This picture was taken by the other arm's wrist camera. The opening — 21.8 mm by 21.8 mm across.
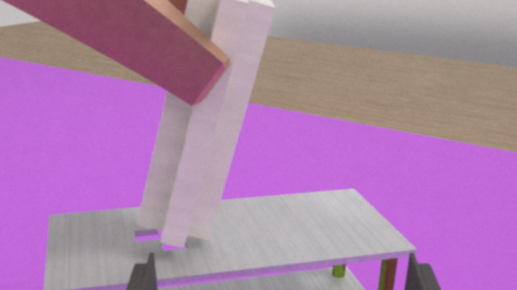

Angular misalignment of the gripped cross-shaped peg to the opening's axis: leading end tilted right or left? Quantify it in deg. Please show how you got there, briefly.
Leading end at [173, 229]
50 mm back along its center line: [215, 66]
If it were straight, that would be at [167, 59]
The difference has a component of 47.0 px right
At about 3.82 px/mm, that's 47.0 / 3.82 = 12.3 mm
Its upper end leans asin(12.3 / 50) = 14° that way, so its leading end points left
So: 14 degrees left
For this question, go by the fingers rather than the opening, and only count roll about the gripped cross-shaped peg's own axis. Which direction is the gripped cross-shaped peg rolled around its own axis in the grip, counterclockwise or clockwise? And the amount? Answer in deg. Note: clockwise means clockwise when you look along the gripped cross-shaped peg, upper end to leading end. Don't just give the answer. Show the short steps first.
Across its leading end, its midline runs from [139, 222] to [206, 236]
Square in the fingers, that would run from [142, 218] to [204, 240]
So it's rolled about 17° counterclockwise
So: 17 degrees counterclockwise
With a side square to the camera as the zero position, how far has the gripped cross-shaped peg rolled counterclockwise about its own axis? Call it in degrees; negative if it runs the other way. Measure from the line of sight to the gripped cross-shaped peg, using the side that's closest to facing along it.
4
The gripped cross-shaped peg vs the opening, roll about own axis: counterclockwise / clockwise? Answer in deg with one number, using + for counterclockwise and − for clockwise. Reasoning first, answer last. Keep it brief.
Across its leading end, its midline runs from [139, 222] to [206, 236]
Matched to the opening, that would run from [139, 225] to [205, 233]
So it's rolled about 10° clockwise
So: -10
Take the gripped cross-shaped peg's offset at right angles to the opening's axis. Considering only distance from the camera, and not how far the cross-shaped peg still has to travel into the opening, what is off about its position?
It is too close to the camera
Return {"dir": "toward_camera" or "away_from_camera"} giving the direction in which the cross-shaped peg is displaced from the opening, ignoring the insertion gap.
{"dir": "toward_camera"}
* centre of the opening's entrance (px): [170, 232]
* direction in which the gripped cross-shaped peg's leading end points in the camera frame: [-0.28, 0.88, 0.39]
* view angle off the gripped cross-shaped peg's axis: 62 degrees
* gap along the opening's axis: 4.8 mm
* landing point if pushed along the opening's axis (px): [173, 243]
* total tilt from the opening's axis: 14 degrees
